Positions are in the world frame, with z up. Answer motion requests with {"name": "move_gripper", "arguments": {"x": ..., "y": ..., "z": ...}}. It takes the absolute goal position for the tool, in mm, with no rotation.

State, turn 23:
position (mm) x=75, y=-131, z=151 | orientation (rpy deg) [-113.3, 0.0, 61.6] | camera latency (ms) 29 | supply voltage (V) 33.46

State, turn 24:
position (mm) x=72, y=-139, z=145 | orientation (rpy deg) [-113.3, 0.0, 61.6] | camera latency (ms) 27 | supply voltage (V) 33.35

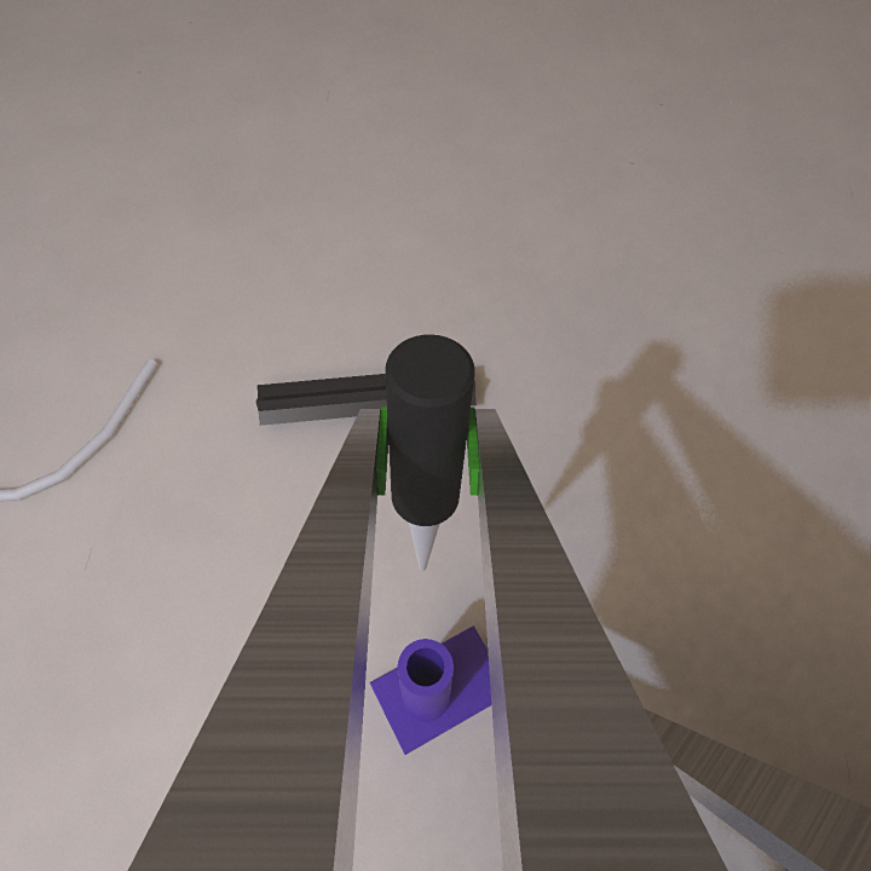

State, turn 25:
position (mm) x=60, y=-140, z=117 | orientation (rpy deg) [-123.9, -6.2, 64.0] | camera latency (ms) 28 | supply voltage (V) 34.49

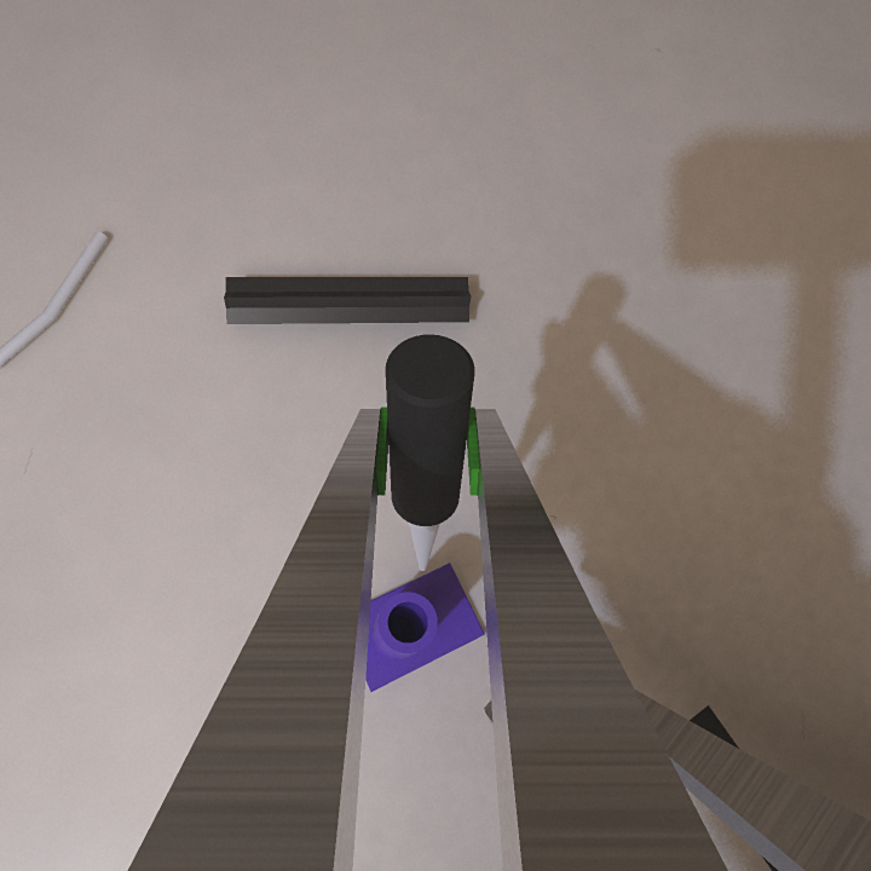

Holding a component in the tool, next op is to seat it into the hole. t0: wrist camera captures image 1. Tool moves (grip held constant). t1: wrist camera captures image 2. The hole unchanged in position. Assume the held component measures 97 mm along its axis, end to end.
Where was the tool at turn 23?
x=75, y=-131, z=151
